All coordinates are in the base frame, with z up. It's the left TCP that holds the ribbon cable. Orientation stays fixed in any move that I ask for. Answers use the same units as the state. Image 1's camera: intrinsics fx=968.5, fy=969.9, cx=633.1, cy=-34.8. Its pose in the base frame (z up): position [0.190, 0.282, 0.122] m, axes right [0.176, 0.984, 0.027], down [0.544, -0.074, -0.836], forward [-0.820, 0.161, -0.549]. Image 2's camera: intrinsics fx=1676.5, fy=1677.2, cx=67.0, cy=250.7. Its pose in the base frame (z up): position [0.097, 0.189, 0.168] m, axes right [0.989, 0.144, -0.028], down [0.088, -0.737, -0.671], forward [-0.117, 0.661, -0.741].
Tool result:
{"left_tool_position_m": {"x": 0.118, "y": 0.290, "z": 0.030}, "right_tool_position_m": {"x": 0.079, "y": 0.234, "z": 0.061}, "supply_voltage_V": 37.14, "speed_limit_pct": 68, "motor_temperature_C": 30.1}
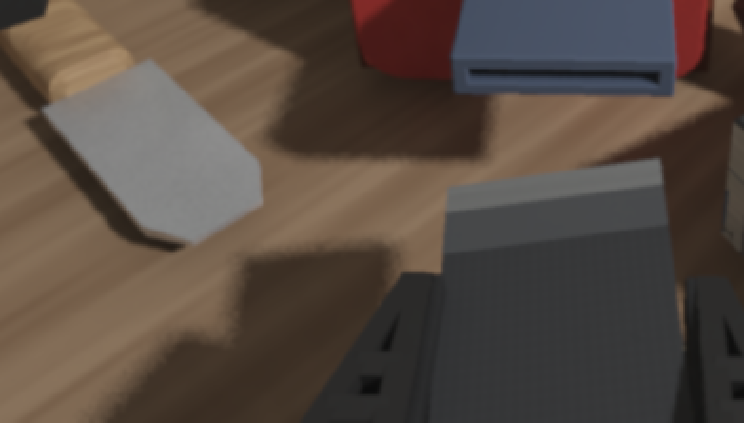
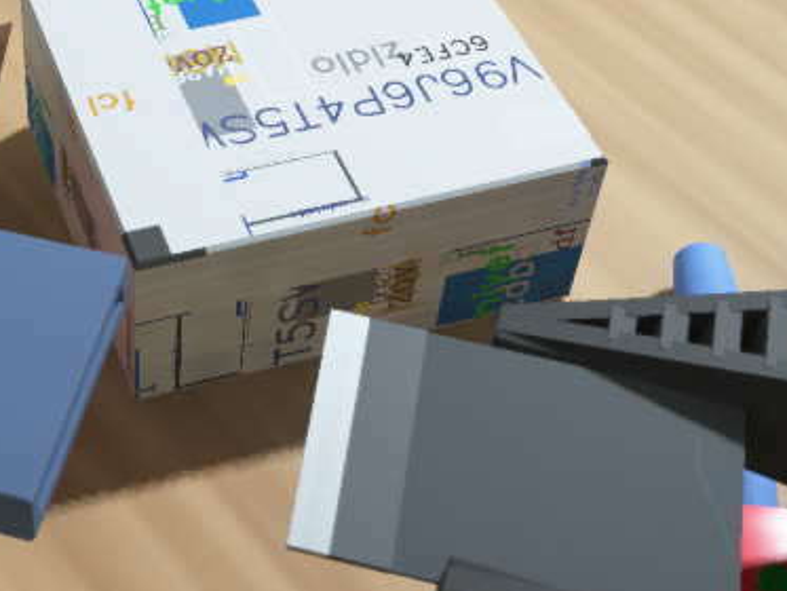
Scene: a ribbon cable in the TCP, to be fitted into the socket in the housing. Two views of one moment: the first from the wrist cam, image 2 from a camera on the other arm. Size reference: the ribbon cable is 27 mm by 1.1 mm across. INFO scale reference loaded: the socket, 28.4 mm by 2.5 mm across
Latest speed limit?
68%

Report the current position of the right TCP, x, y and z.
{"x": 0.079, "y": 0.234, "z": 0.061}

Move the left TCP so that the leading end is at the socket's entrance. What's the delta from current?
{"x": -0.023, "y": 0.004, "z": -0.004}
